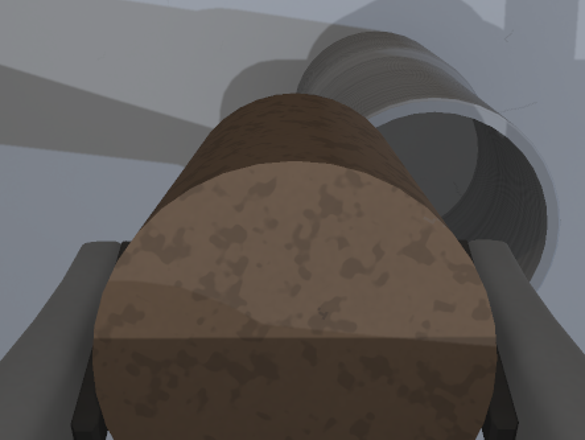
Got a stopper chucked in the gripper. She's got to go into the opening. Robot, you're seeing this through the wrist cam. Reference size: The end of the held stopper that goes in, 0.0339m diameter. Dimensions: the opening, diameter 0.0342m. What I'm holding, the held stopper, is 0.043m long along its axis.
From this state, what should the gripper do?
Move the stopper 19 mm to the right and 10 mm away from the viewer. Then slide it straight in.
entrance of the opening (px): (432, 225)
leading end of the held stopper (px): (295, 201)
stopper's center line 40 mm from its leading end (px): (294, 340)
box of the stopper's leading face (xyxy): [186, 94, 404, 306]
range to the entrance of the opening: 11.9 cm
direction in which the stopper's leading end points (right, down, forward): [0.00, -0.09, 1.00]
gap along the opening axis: 2 mm
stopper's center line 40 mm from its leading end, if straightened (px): (295, 340)
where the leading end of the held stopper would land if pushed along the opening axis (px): (295, 197)
